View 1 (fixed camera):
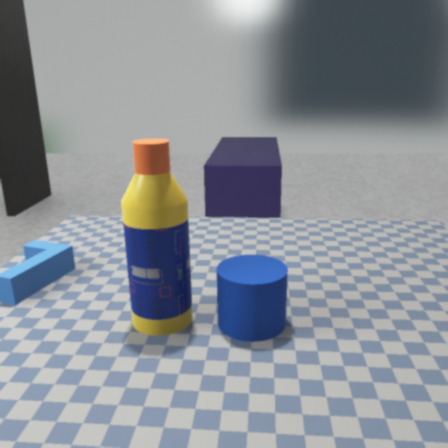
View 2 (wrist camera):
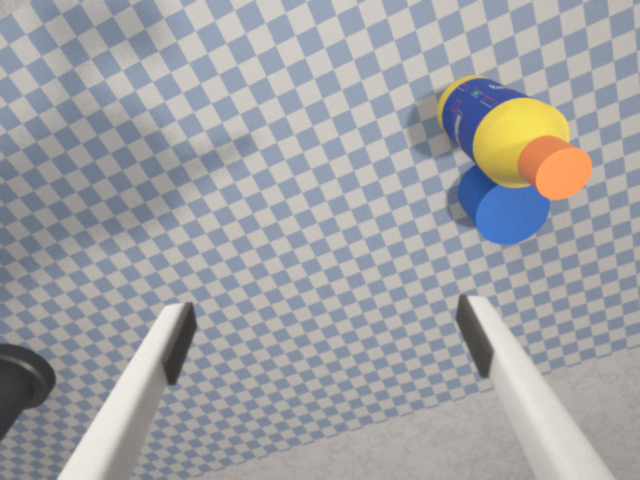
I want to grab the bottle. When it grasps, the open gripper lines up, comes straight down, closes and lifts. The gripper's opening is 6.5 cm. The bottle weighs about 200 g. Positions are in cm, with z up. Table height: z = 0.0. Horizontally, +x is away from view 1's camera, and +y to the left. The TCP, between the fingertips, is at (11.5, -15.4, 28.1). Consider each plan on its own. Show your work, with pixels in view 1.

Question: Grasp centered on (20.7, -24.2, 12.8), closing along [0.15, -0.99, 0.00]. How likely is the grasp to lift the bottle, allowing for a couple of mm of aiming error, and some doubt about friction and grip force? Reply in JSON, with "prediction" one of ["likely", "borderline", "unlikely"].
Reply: Open fingertips: (131, 182) and (216, 178)
Their height above the table: 12.8 cm
Way in: clear.
The fingers overlap it by 2.9 cm from their tips.
They only catch its edge, so the first finger pushes it aside.
Answer: {"prediction": "unlikely"}

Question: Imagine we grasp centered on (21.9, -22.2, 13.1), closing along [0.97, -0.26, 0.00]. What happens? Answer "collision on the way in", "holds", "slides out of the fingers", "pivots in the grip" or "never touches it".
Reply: Open fingertips: (132, 184) and (166, 166)
Their height above the table: 13.1 cm
Way in: clear.
The fingers overlap it by 2.6 cm from their tips.
Width at the pads: 2.7 cm
Once gripped, the pads press on it head-on.
Weight: about 200 g
Center of mass: (158, 249), 0.2 cm horizontally from the middle of where it's gripped
The pads can hold that.
Answer: holds

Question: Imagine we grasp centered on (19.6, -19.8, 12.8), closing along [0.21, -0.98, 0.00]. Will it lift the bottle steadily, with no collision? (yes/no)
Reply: Open fingertips: (69, 188) and (158, 182)
Their height above the table: 12.8 cm
Way in: a finger hits the bottle at (156, 143).
Answer: no

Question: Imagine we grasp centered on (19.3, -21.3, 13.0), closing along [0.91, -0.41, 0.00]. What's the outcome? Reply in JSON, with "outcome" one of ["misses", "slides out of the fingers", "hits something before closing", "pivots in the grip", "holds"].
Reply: Open fingertips: (104, 194) and (156, 174)
Their height above the table: 13.0 cm
Way in: a finger hits the bottle at (150, 140).
Answer: {"outcome": "hits something before closing"}

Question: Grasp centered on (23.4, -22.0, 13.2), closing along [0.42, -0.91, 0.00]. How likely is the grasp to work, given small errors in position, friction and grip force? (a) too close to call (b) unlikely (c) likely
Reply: Open fingertips: (110, 173) and (187, 165)
Their height above the table: 13.2 cm
Way in: clear.
The fingers overlap it by 2.5 cm from their tips.
They meet a corner or a slope.
That's too steep for friction to hold.
Answer: b

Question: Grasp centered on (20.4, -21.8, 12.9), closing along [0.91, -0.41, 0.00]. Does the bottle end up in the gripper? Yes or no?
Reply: Open fingertips: (116, 190) and (164, 172)
Their height above the table: 12.9 cm
Way in: clear.
The fingers overlap it by 2.8 cm from their tips.
Width at the pads: 3.3 cm
Once gripped, the pads press on it about 20° from head-on.
Weight: about 200 g
Center of mass: (158, 249), 0.1 cm horizontally from the middle of where it's gripped
The pads can hold that.
Answer: Yes

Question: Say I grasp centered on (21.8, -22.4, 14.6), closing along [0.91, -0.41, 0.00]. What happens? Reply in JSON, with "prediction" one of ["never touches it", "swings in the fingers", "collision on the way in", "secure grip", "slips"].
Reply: Open fingertips: (127, 162) and (173, 148)
Their height above the table: 14.6 cm
Way in: clear.
The fingers overlap it by 1.1 cm from their tips.
Width at the pads: 2.7 cm
Once gripped, the pads press on it head-on.
Weight: about 200 g
Center of mass: (158, 249), 0.1 cm horizontally from the middle of where it's gripped
The pads can hold that.
Answer: {"prediction": "secure grip"}

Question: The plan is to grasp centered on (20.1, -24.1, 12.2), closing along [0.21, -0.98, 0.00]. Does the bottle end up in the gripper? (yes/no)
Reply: Open fingertips: (129, 193) and (214, 188)
Their height above the table: 12.2 cm
Way in: clear.
The fingers overlap it by 0.3 cm from their tips.
They only catch its edge, so the first finger pushes it aside.
Answer: no
